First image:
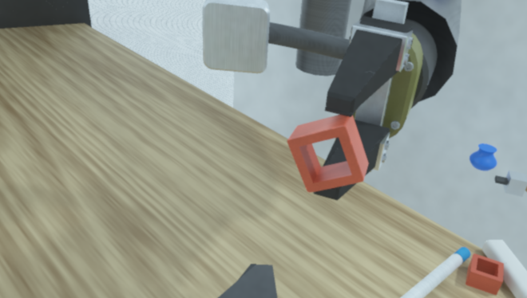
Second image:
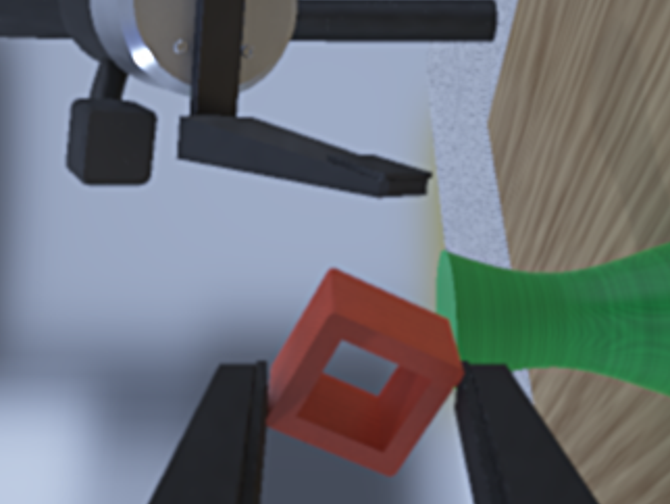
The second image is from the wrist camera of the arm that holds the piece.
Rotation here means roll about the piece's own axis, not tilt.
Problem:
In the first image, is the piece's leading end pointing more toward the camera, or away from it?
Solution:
Toward
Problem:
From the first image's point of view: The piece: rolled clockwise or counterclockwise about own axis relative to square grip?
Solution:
Counterclockwise
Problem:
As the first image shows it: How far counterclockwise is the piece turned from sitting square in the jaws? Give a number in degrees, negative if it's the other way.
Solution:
27
